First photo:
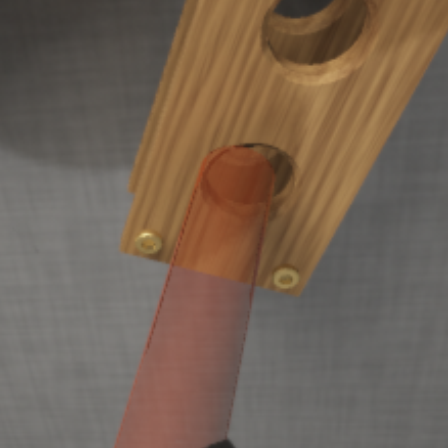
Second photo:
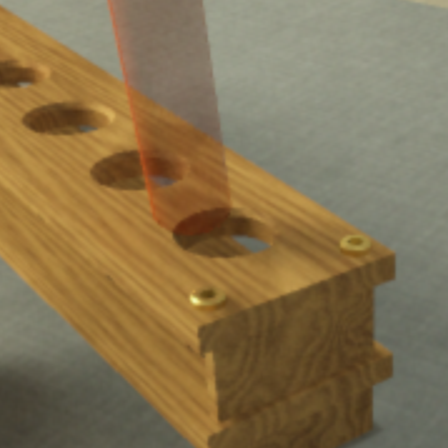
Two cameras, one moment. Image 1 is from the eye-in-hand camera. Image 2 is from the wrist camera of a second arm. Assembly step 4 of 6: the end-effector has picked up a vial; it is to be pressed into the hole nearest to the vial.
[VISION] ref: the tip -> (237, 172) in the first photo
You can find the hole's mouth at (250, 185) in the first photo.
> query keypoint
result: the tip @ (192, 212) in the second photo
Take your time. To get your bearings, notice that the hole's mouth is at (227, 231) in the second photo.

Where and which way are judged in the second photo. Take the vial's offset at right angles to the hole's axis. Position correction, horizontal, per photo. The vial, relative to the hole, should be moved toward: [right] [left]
Right

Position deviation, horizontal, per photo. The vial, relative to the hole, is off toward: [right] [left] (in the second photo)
Left

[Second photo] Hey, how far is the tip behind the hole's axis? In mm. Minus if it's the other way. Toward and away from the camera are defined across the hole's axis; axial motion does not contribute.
1.7

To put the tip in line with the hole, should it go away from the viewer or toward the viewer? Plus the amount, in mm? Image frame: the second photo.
toward, 1.7 mm

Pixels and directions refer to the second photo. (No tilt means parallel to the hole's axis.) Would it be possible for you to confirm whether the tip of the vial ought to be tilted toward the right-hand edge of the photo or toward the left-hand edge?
It ought to be tilted toward the left-hand edge.

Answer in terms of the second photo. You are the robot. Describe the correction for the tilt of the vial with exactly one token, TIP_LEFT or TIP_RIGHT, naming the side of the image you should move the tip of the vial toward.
TIP_LEFT

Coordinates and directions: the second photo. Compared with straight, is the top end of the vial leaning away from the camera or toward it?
Toward

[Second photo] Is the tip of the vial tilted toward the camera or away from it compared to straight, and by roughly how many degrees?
Away from the camera, 12°
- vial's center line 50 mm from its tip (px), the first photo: (187, 376)
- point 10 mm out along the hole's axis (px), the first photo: (253, 214)
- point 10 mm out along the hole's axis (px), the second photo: (224, 185)
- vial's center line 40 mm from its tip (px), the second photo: (160, 27)
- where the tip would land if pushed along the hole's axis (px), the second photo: (194, 229)
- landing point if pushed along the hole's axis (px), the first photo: (236, 162)

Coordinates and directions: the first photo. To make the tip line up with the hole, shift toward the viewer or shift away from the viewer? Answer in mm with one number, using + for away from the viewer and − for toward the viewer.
6.0

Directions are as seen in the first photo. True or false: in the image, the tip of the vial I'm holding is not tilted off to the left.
True

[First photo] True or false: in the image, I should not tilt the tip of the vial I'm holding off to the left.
False

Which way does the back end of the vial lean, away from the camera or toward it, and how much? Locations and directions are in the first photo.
Away from the camera, 4 degrees.

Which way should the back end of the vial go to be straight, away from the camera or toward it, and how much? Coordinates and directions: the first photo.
Toward the camera, 4 degrees.
